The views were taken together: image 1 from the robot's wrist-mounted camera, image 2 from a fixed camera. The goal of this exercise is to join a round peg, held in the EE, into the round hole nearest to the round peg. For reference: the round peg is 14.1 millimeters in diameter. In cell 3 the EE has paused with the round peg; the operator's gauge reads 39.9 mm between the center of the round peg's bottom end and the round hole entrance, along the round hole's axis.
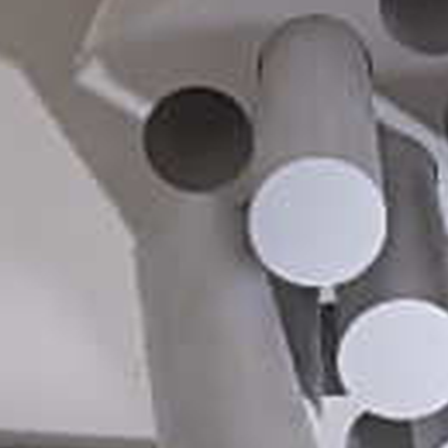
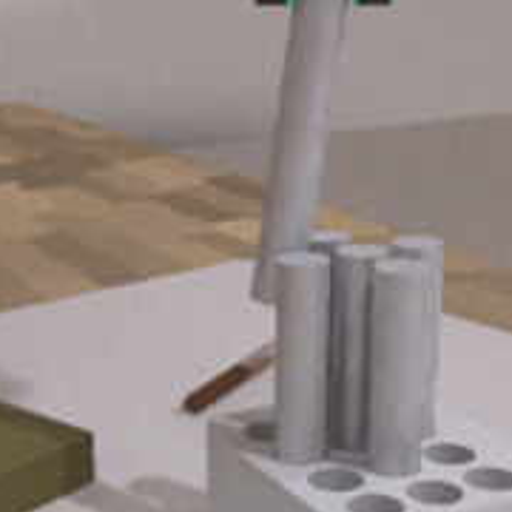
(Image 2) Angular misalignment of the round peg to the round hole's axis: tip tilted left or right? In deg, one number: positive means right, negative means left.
-8
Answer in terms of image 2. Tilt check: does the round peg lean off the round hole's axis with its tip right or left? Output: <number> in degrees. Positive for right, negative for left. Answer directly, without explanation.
-8
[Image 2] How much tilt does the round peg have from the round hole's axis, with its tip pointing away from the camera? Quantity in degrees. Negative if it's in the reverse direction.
1
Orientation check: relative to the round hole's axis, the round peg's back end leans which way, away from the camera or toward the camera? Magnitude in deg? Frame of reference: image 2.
toward, 1 degree
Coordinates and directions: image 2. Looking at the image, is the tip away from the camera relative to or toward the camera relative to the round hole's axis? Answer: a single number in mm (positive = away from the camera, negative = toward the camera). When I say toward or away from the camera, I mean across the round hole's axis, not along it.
-0.1
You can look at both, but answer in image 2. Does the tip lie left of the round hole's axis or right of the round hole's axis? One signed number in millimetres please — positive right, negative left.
1.8
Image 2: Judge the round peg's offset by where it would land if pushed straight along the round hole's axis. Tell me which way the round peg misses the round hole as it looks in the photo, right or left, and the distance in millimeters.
Right, 1.8 millimeters
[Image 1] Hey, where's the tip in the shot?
[194, 252]
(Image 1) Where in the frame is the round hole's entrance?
[198, 140]
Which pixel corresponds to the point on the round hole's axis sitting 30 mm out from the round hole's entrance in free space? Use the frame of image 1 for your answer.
[184, 220]
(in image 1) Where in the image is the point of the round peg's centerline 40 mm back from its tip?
[229, 415]
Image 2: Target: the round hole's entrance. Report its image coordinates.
[267, 432]
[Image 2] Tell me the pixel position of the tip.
[274, 298]
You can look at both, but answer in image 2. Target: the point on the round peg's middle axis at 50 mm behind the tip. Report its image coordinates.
[302, 120]
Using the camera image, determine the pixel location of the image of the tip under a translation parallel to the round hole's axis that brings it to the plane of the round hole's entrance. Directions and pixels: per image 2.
[273, 432]
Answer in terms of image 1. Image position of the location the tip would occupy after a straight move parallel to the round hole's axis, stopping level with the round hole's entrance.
[211, 140]
